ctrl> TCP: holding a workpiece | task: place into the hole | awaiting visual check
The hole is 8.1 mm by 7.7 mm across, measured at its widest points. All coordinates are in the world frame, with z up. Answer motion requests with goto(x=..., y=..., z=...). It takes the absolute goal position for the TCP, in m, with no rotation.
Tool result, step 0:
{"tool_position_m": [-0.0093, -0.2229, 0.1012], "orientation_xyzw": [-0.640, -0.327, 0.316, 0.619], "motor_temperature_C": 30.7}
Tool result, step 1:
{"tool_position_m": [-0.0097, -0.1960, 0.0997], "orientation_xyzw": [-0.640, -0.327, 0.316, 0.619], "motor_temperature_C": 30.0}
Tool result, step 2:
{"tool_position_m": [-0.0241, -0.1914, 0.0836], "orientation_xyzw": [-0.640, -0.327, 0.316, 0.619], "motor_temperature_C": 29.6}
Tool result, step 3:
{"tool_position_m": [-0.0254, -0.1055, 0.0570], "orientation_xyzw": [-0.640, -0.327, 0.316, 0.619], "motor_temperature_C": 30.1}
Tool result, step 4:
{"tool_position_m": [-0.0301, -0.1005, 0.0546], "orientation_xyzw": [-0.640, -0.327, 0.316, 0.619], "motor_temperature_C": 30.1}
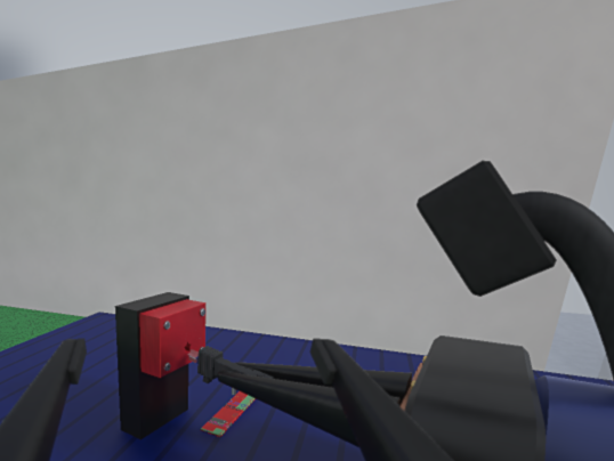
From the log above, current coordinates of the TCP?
[-0.0301, -0.1005, 0.0546]

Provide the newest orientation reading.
[-0.640, -0.327, 0.316, 0.619]

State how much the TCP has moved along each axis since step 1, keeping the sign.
[-0.0204, 0.0955, -0.0451]
